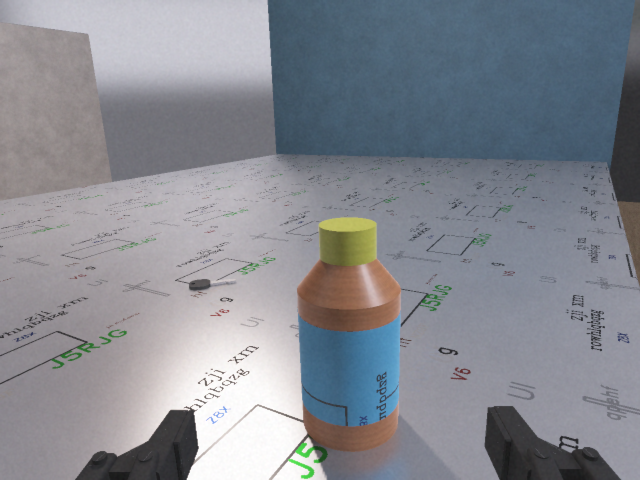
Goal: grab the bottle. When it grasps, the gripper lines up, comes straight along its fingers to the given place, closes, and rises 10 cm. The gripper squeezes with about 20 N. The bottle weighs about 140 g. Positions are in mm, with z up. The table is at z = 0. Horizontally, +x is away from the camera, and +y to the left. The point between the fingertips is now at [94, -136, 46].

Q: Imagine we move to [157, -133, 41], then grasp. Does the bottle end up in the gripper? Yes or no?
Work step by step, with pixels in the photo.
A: Open fingertips: [223, 356] and [434, 353]
Their height above the table: 41 mm
Way in: clear.
The fingers overlap it by 23 mm from their tips.
Width at the pads: 50 mm
Once gripped, the pads press on it about 10° from head-on.
Weight: about 140 g
Center of mass: [349, 341]
The pads can hold that.
Answer: Yes
